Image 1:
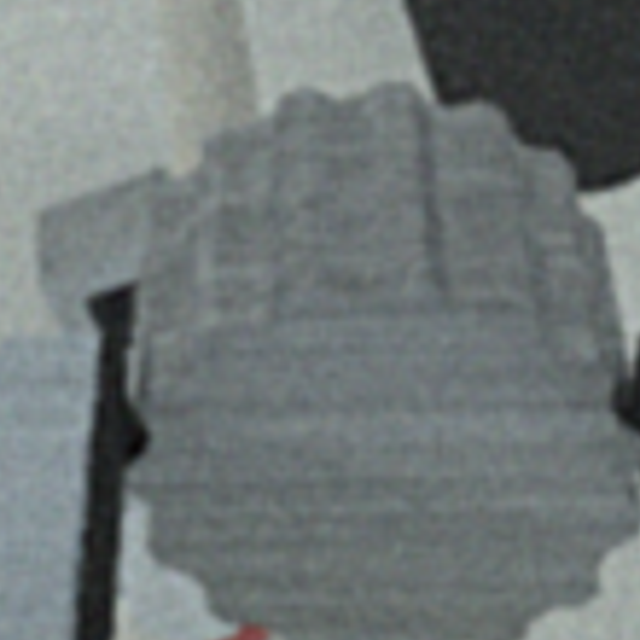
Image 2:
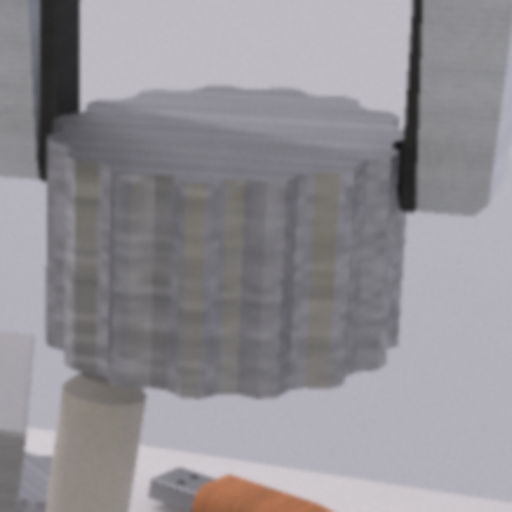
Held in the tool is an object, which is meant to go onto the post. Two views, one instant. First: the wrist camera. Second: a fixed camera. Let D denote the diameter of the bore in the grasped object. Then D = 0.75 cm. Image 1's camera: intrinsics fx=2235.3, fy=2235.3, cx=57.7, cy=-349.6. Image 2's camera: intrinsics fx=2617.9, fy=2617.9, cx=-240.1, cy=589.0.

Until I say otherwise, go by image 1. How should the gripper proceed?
Swing the object's rear end 6° right and 4° toward the camera, pivoting on its leading end. Shift the object 9 mm left and 3 mm away from the camera. Then push it straight on.
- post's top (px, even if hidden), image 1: (239, 293)
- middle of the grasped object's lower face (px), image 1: (371, 269)
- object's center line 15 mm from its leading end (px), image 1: (382, 445)
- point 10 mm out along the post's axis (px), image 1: (253, 392)
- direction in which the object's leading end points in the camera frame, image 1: [0.08, -0.43, 0.90]
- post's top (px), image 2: (106, 375)
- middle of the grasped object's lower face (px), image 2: (220, 336)
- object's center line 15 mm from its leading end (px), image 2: (226, 165)
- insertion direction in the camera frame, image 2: [-0.09, 0.92, 0.39]
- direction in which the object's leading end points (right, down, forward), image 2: [0.04, 0.90, 0.43]
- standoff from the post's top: 4 mm
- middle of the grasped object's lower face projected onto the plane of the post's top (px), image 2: (212, 382)
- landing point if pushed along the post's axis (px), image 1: (362, 231)
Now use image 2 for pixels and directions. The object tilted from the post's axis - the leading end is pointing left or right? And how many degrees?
right, 7°
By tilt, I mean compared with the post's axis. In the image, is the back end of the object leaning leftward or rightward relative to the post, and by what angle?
Leftward, 7°
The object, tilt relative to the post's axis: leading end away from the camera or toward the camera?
away
